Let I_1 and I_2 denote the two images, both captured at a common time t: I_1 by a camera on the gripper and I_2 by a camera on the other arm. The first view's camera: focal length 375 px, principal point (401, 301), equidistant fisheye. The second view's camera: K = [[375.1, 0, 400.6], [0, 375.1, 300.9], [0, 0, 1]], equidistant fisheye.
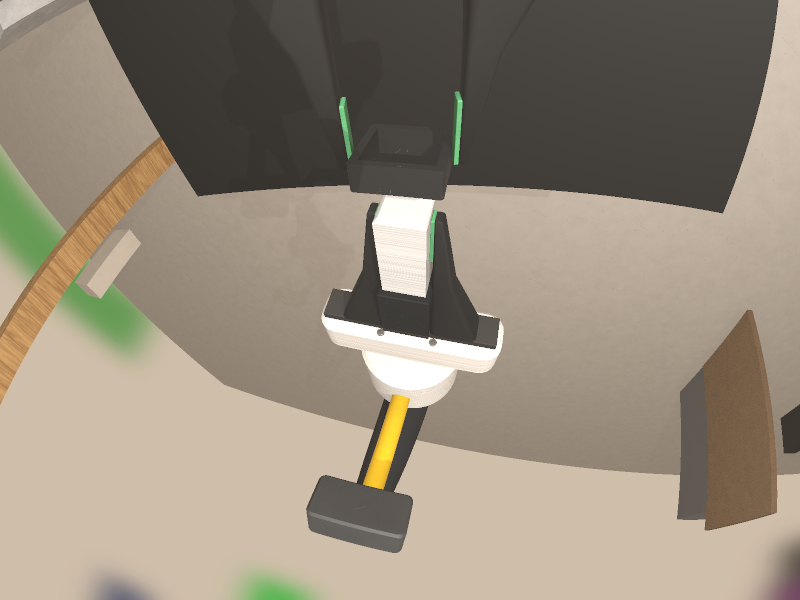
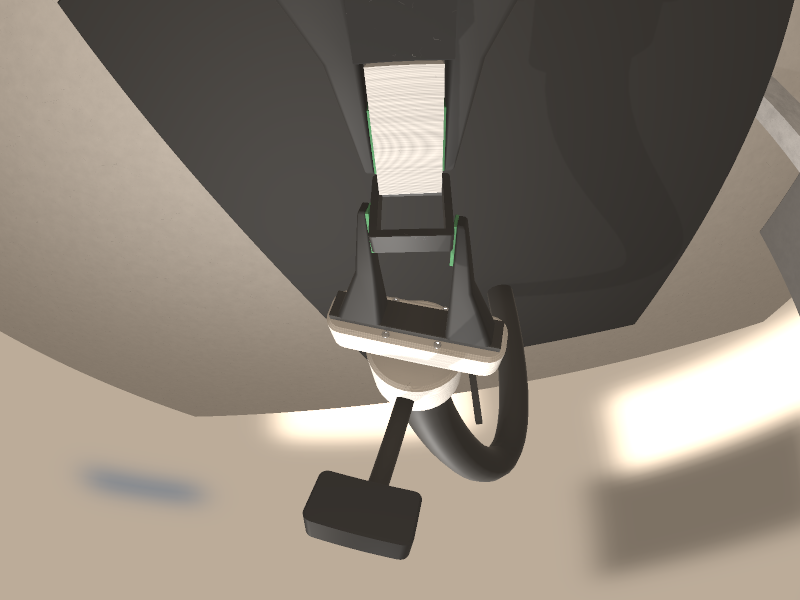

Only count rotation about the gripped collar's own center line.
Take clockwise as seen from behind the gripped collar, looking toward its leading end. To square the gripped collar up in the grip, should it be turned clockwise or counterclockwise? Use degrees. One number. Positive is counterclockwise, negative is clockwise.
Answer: 13

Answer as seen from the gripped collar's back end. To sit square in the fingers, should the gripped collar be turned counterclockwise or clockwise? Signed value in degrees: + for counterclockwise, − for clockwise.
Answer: 13

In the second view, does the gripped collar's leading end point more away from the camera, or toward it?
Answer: toward
